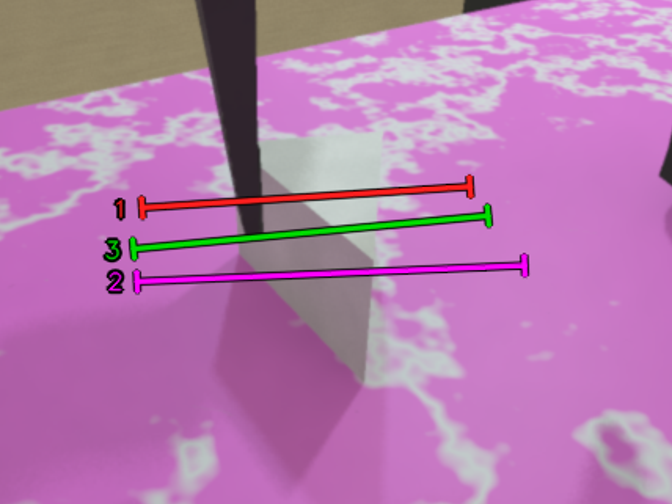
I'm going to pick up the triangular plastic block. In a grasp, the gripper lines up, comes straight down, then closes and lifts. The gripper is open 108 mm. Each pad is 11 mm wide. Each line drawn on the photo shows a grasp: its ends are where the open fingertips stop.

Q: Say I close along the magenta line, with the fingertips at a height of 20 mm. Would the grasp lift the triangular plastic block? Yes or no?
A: Yes
